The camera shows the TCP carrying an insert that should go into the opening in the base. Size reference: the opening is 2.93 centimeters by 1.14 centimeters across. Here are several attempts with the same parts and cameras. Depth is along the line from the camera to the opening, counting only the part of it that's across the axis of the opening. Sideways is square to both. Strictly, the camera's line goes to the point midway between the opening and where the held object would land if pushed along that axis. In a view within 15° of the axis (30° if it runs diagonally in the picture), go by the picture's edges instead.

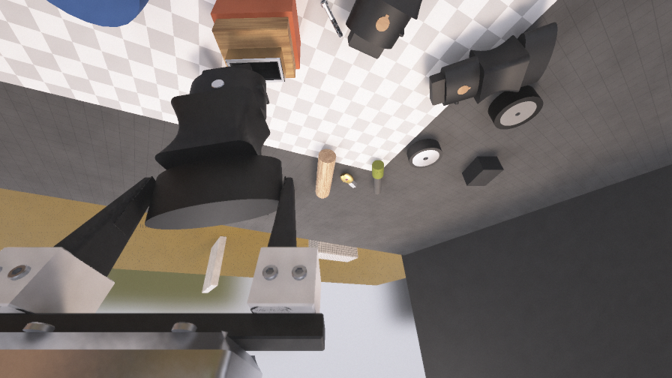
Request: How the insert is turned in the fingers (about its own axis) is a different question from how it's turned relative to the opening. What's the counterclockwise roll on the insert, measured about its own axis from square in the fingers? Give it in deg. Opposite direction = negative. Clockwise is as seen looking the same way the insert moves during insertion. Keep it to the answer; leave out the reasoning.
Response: 3.4

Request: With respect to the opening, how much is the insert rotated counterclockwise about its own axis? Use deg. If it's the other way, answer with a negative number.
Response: 3.5

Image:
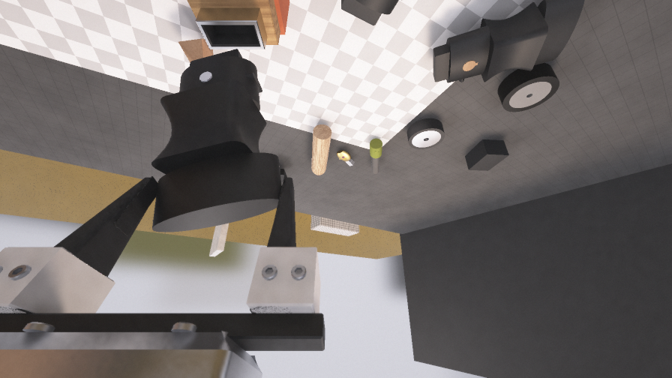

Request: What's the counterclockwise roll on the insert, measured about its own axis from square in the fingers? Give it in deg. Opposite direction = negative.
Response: 7.8

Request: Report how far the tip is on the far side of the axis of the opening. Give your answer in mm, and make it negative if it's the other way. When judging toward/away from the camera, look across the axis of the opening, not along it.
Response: 8.2

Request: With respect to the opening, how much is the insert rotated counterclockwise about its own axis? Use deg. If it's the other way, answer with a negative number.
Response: 7.8

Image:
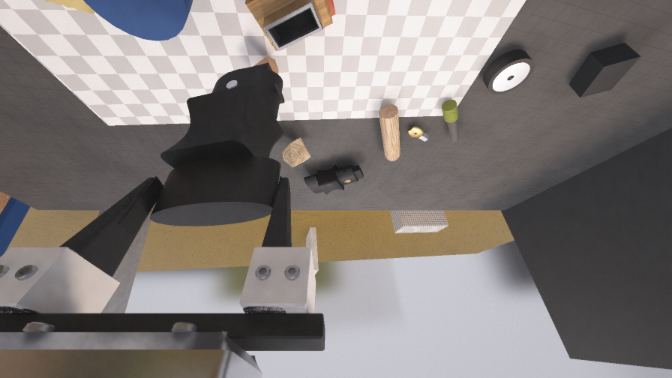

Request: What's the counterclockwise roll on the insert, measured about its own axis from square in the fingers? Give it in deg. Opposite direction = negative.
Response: 13.1

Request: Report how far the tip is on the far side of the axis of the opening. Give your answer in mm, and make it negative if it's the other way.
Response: 17.7

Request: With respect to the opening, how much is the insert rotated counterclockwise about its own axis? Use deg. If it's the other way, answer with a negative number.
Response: -8.6

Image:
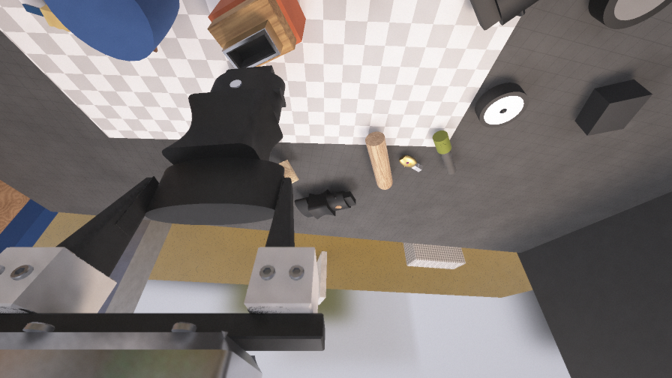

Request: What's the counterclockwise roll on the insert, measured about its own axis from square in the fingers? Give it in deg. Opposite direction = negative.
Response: 5.5

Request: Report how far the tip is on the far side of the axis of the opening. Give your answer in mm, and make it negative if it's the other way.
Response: 0.5

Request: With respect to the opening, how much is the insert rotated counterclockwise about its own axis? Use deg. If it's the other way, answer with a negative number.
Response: -17.8

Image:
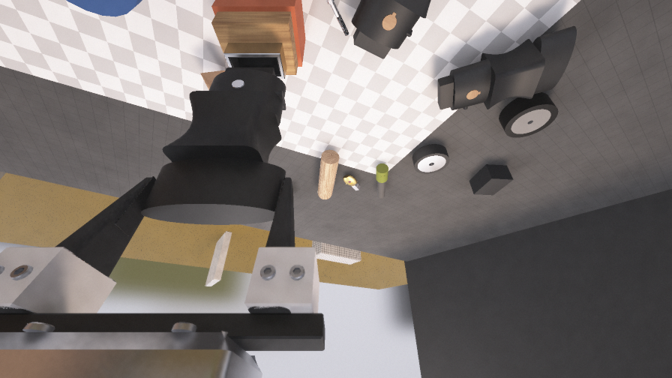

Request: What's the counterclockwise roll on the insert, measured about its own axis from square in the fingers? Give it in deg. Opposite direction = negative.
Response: 0.0

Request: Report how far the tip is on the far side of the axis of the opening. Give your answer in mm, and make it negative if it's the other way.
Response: 0.0

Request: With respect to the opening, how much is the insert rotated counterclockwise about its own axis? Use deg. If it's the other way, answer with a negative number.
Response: 0.0

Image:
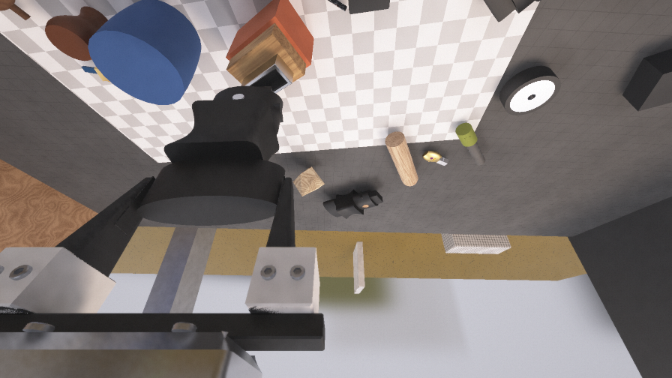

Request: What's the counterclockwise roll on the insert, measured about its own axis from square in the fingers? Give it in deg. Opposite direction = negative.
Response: 0.2

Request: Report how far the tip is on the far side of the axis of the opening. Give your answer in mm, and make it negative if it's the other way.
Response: -1.5

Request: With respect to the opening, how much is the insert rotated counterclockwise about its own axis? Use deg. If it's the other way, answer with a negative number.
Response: -32.3

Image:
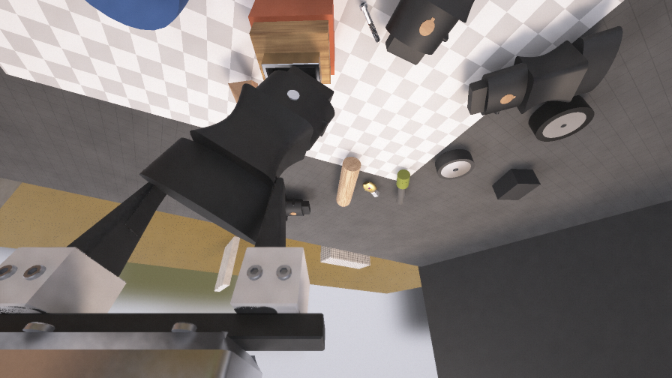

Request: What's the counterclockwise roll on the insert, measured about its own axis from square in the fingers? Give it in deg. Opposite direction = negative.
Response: -19.1

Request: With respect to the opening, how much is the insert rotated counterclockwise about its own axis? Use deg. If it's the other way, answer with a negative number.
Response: -20.5
